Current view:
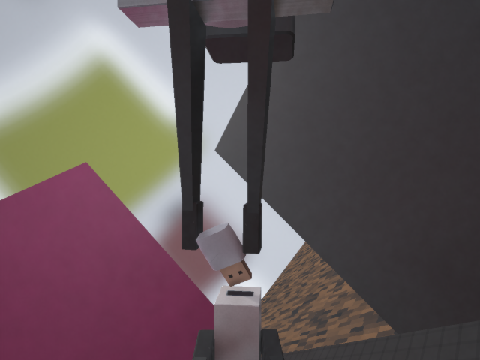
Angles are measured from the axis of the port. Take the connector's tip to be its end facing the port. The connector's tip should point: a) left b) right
a
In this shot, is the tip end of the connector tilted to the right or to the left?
It's tilted to the right.
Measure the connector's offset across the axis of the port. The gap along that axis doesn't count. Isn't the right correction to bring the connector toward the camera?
Yes
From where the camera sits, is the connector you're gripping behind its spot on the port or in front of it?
Behind
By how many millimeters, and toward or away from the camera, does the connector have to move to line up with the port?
4.7 mm toward the camera.
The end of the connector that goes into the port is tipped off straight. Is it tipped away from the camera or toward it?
away
